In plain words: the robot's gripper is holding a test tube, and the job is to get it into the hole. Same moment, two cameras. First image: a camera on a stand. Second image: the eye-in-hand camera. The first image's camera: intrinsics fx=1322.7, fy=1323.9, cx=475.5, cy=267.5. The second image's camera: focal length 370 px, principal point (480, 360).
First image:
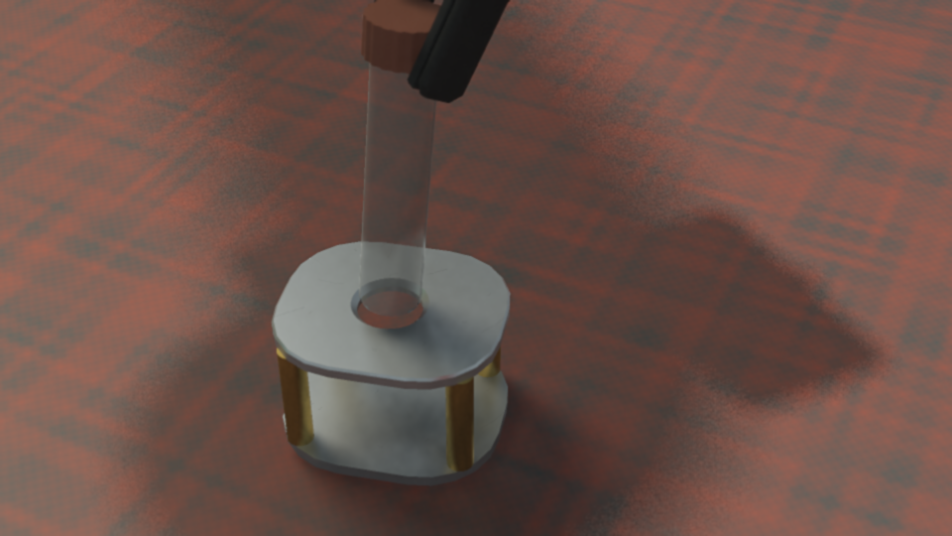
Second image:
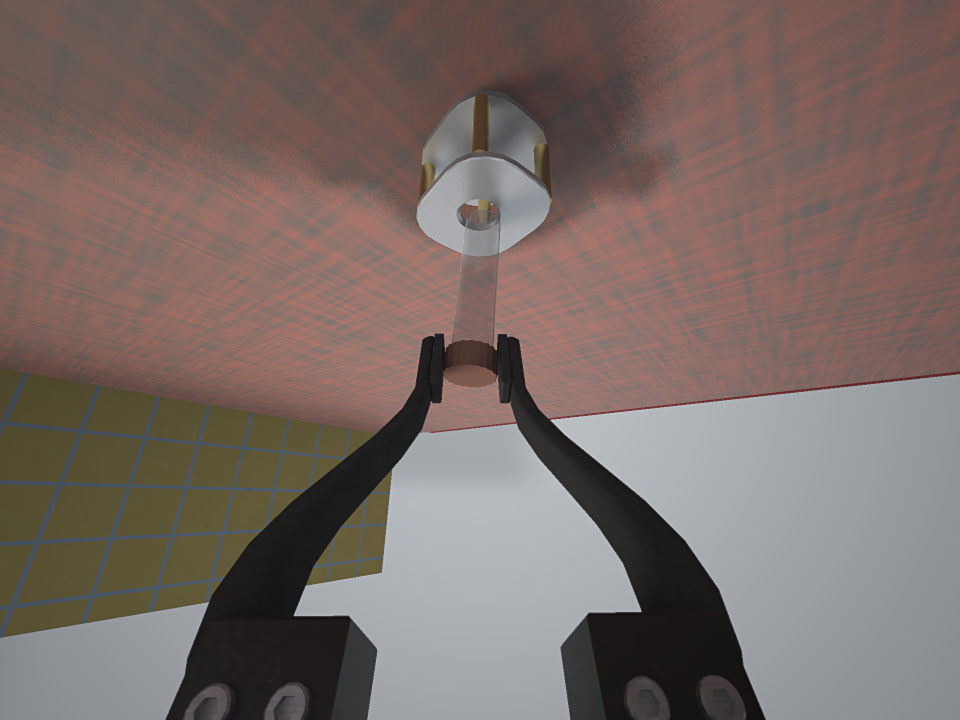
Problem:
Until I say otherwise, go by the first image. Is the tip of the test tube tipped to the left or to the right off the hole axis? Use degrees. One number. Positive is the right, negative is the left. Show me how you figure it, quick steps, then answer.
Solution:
Tip at (389, 300)
50 mm back along its center line: (405, 40)
If it were straight, that would be at (377, 52)
The difference has a component of 28.9 px to the right
At about 6.41 px/mm, that's 28.9 / 6.41 = 4.5 mm
Its tail end leans asin(4.5 / 50) = 5° that way, so its tip points to the left
=> -5

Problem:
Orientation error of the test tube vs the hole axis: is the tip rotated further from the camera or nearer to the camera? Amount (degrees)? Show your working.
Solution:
If it were straight, the test tube would be seen about 50° from end-on
It's seen about 55° from end-on
Its tail end leans 55 - 50 = 5° further from the camera, so its tip points nearer to the camera
=> 5° nearer

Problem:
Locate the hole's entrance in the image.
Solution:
(389, 302)

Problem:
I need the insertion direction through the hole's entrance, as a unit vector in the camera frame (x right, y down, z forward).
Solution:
[0.00, 0.78, 0.62]

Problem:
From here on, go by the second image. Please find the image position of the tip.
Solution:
(483, 222)

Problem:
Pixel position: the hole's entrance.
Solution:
(478, 215)

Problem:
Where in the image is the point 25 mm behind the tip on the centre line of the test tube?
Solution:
(477, 284)

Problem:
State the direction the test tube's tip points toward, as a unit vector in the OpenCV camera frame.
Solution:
[0.07, -0.89, 0.45]

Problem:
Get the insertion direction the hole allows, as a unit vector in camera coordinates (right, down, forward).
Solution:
[0.02, -0.94, 0.35]

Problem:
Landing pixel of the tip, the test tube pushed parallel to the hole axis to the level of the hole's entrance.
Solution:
(483, 217)

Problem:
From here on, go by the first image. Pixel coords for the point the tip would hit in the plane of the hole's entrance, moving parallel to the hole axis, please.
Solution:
(390, 308)
